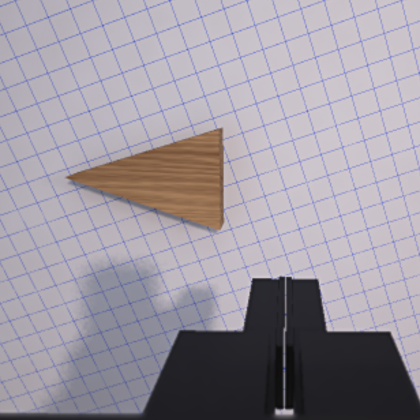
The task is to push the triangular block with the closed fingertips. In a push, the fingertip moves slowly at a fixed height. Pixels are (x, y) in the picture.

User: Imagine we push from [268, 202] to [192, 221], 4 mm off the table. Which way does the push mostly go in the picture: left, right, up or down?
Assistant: left

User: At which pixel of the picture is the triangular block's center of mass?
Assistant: [171, 177]

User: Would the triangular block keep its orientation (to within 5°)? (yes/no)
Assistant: no
